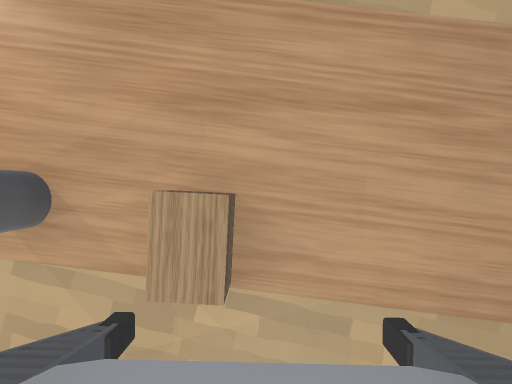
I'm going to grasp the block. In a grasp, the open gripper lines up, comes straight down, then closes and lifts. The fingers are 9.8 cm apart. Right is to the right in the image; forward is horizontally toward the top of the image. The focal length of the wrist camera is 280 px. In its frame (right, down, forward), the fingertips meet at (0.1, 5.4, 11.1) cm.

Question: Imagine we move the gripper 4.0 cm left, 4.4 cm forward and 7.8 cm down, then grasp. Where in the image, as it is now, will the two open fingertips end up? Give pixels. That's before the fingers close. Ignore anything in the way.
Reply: (128, 204) and (272, 207)

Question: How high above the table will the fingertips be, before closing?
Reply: 1.0 cm

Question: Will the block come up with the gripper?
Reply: Yes.

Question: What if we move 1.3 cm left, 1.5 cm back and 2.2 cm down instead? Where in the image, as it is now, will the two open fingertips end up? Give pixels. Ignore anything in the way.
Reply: (128, 334) and (334, 339)

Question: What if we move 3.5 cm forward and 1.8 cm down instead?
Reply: (152, 230) and (365, 233)

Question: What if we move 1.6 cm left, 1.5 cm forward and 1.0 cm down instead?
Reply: (107, 278) and (333, 283)

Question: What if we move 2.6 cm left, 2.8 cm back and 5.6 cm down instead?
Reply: (133, 325) and (296, 328)
